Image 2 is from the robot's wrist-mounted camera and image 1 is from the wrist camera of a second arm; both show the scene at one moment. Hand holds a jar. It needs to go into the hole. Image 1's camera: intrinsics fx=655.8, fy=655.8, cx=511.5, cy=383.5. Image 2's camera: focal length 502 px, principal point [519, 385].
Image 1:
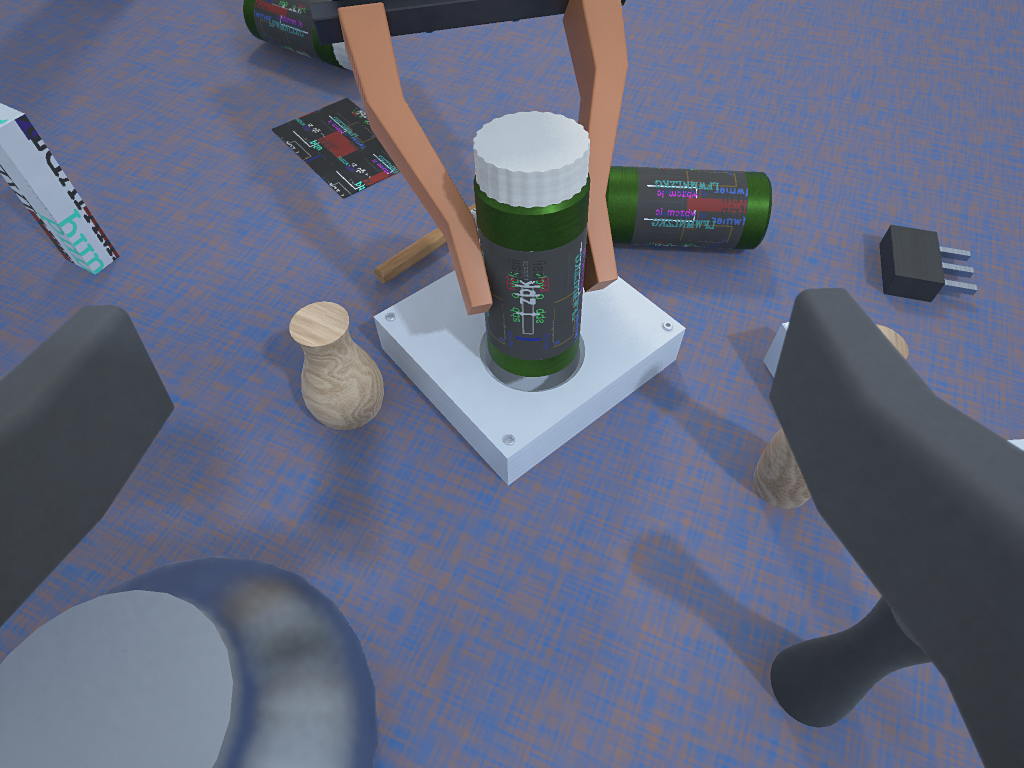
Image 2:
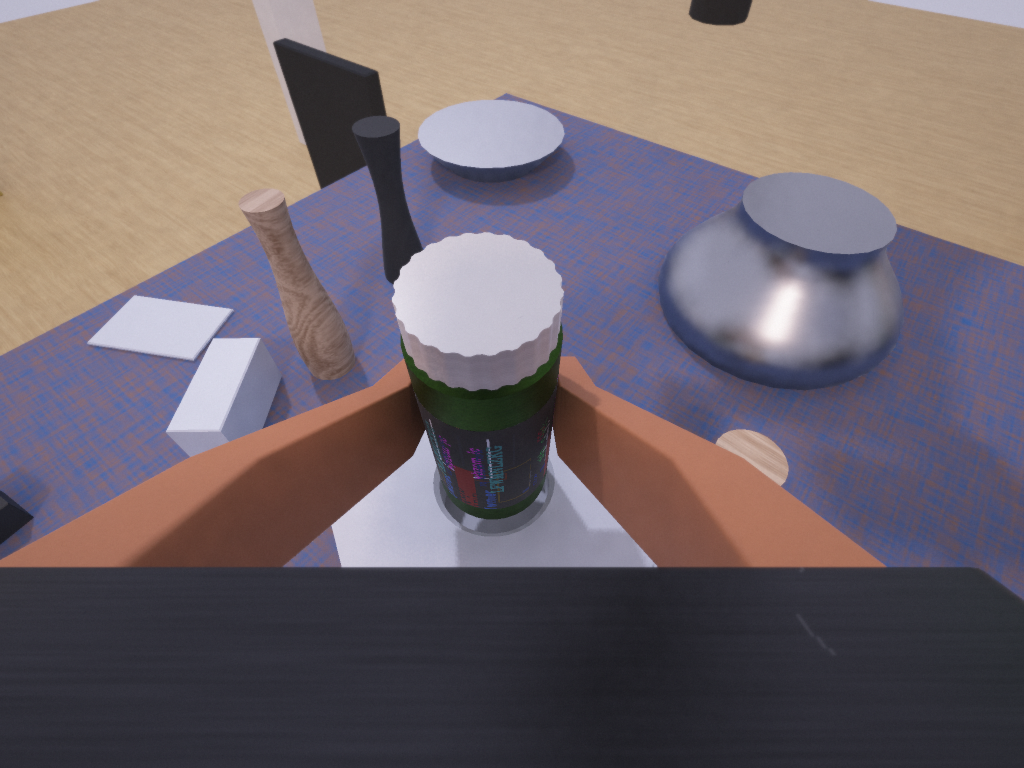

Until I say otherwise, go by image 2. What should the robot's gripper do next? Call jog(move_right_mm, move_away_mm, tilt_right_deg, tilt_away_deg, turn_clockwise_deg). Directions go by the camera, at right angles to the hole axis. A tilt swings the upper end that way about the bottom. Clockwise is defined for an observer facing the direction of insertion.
jog(-0.1, -1.3, 0, 5, 0)
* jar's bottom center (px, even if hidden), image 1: [533, 345]
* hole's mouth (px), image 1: [532, 348]
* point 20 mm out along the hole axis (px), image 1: [533, 317]
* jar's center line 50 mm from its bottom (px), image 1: [532, 249]
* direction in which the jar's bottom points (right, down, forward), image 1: [0.03, 0.64, 0.76]
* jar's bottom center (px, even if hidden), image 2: [493, 470]
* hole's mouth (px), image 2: [494, 478]
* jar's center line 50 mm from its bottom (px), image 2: [487, 395]
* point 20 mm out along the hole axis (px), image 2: [492, 449]
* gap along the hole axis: 4 mm
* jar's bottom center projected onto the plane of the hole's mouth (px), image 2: [494, 475]
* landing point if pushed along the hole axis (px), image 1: [533, 351]
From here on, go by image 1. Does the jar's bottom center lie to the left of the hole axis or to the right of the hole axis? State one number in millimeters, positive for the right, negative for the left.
0
